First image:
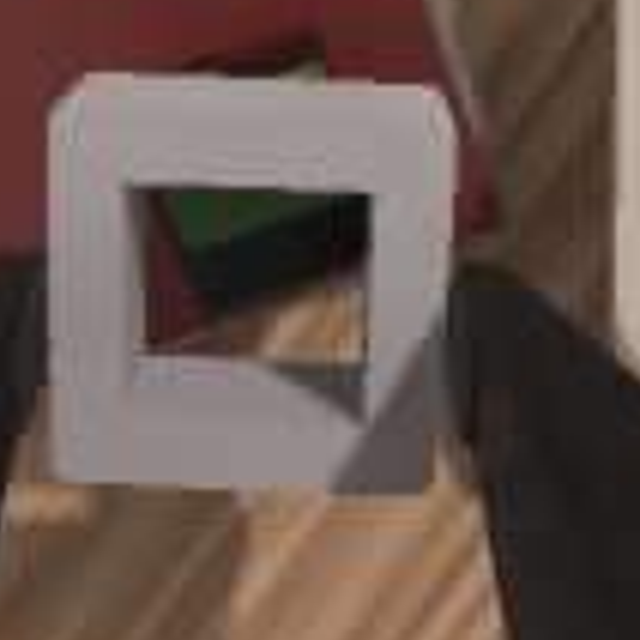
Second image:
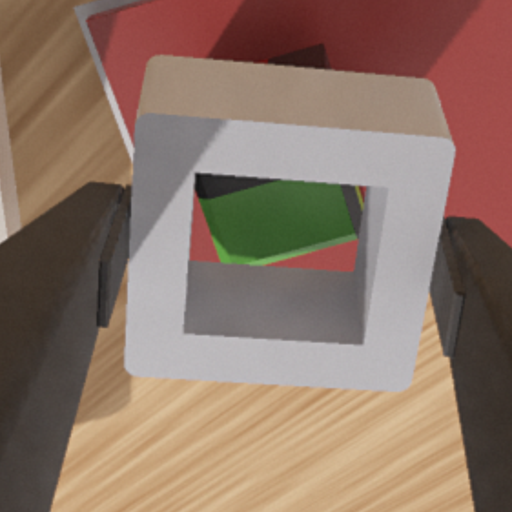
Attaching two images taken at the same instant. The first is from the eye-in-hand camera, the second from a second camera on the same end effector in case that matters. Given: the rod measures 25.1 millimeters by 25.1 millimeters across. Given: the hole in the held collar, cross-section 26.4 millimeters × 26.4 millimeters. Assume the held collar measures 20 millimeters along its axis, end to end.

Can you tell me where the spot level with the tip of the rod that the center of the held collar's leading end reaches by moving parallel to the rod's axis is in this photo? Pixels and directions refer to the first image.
(255, 232)

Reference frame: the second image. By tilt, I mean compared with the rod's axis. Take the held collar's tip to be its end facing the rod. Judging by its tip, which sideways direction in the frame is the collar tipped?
Left

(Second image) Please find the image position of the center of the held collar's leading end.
(280, 194)

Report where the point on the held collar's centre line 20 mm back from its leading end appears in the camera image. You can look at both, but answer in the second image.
(282, 261)

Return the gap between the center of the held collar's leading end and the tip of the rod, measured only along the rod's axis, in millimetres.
7.2 mm

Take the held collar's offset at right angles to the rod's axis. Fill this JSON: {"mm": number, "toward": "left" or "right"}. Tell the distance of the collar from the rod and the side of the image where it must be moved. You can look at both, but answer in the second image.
{"mm": 0.8, "toward": "left"}

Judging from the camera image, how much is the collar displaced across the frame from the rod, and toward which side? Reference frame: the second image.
0.8 mm toward the right

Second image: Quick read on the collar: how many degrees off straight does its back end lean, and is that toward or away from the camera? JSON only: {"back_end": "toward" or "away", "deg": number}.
{"back_end": "away", "deg": 6}

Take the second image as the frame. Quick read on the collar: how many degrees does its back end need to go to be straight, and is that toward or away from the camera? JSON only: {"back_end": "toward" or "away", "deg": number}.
{"back_end": "toward", "deg": 6}

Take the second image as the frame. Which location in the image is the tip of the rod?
(275, 193)

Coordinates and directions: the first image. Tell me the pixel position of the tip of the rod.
(261, 211)

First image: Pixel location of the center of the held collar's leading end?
(255, 255)

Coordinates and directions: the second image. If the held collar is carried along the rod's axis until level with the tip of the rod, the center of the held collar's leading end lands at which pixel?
(280, 177)

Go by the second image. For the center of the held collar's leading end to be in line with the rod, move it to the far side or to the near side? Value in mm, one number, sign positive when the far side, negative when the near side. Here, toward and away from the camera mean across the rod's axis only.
+2.8

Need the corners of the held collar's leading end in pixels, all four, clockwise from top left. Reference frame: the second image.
(146, 52), (437, 79), (395, 316), (135, 299)

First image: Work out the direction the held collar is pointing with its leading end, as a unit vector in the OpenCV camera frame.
[0.00, -0.30, 0.95]

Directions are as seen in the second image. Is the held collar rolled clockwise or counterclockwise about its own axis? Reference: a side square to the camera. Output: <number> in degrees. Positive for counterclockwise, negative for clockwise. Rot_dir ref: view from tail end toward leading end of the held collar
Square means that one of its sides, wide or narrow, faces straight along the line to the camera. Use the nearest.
-8

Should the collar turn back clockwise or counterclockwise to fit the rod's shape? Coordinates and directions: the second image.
counterclockwise

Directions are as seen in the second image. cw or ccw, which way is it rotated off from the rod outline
cw

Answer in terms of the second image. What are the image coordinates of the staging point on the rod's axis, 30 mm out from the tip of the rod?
(271, 274)

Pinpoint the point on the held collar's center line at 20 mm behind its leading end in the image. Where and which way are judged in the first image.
(246, 306)

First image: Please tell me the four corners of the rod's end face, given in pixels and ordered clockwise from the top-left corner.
(149, 164), (312, 104), (371, 257), (213, 312)

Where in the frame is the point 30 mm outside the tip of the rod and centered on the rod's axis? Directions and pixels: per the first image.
(260, 312)
